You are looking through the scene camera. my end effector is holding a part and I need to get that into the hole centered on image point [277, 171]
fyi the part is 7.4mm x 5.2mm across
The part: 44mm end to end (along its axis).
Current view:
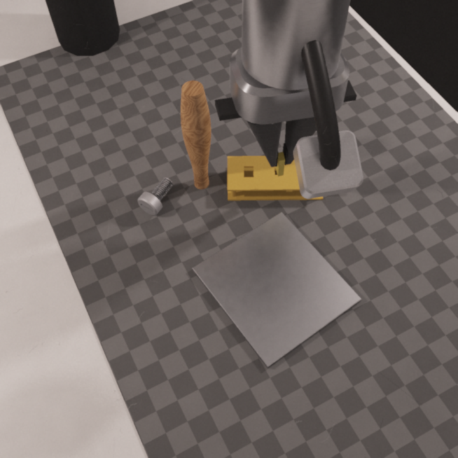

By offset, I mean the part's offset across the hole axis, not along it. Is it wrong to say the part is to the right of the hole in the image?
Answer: No

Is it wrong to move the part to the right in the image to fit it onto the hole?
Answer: Yes

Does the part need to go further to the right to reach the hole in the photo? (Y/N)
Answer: N

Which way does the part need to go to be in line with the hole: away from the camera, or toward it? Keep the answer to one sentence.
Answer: It needs to go away from the camera.

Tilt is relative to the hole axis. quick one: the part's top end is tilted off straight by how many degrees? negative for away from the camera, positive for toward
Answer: +20°
